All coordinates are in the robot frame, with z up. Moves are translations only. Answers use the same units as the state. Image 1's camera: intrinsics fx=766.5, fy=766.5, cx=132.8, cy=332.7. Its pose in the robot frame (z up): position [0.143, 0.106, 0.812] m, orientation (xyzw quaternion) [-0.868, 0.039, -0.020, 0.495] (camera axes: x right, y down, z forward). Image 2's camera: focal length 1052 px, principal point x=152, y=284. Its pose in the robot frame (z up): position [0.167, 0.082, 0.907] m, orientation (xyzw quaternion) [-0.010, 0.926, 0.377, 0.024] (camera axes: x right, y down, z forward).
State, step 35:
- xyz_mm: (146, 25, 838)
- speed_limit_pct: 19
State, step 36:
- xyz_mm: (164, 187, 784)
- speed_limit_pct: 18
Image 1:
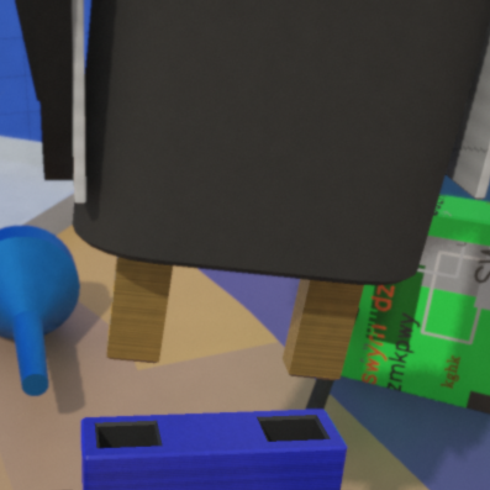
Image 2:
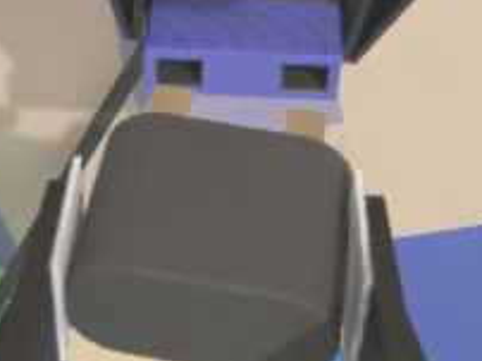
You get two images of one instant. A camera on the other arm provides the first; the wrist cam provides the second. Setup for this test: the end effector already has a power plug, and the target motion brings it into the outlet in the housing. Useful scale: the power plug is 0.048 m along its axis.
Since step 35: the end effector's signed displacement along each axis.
(18, 162, -54)
